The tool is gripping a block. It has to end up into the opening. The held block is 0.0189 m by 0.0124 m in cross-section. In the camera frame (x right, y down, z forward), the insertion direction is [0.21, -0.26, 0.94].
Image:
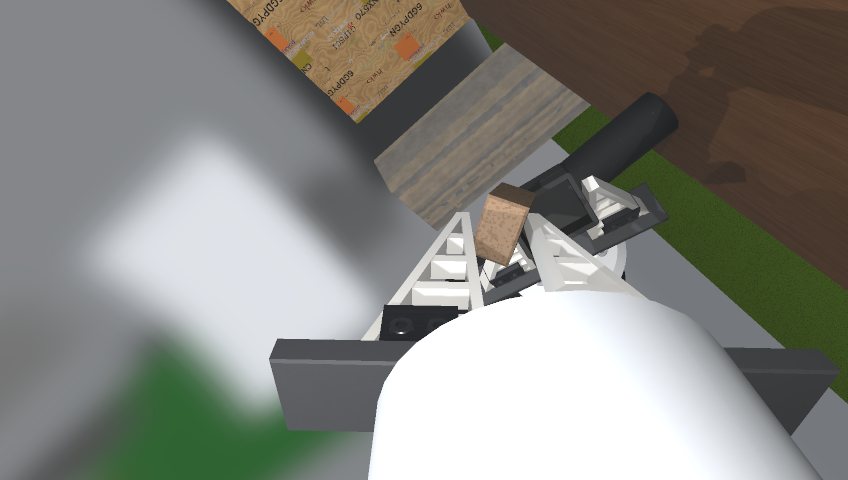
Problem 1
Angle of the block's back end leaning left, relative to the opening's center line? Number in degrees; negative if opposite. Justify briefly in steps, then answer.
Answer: Tip at (510, 212)
30 mm back along its center line: (498, 230)
If it were straight, that would be at (508, 233)
The difference has a component of 10.5 px left
At about 3.48 px/mm, that's 10.5 / 3.48 = 3.0 mm
Its back end leans asin(3.0 / 30) = 6° that way, so its tip points right
Final answer: +6
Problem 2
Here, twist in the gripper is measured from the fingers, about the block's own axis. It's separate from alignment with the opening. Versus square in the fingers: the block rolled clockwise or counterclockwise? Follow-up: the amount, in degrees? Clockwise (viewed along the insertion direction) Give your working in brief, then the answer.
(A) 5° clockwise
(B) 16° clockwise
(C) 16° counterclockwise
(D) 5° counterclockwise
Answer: Across its tip, its midline runs from (496, 207) to (524, 217)
Square in the fingers, that would run from (495, 211) to (525, 213)
So it's rolled about 16° clockwise
Final answer: B
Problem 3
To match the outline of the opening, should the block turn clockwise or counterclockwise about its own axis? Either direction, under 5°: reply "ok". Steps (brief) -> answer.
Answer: Across its tip, its midline runs from (496, 207) to (524, 217)
Matched to the opening, that would run from (502, 199) to (518, 225)
So it's rolled about 40° counterclockwise
Final answer: Clockwise
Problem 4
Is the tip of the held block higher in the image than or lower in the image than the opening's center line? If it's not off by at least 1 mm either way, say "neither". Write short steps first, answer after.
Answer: Tip at (510, 212), opening at (549, 217)
Gap along the axis ≈ 4.5 mm
Pushed straight in, it lands at (510, 209)
Its miss has a component of 6.2 px toward the top of the picture
Scale that way ≈ 2.69 px/mm
Offset = 6.2 / 2.69 = 2.3 mm
Final answer: Higher
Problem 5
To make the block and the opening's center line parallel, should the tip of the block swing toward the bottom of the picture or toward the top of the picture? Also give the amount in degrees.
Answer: Up, 1°
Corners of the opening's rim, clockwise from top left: (506, 214), (567, 178), (593, 221), (531, 254)
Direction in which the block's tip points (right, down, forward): [0.31, -0.24, 0.92]
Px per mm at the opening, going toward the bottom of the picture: 2.7
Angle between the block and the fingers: 24°
